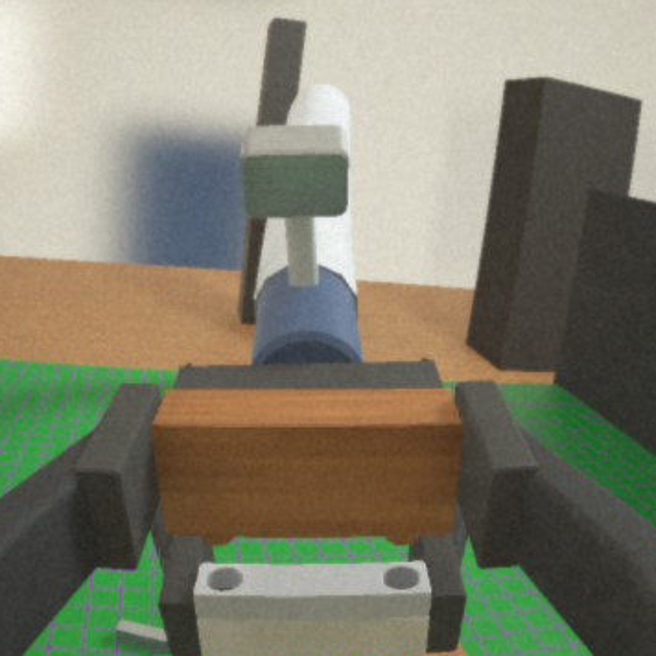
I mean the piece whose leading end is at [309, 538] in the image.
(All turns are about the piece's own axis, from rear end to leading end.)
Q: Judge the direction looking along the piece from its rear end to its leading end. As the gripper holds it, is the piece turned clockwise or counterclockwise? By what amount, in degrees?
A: 0 degrees
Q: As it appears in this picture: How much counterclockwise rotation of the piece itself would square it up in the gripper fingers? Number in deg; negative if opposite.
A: 0
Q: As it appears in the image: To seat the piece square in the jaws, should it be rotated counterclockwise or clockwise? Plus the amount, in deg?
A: 0 degrees
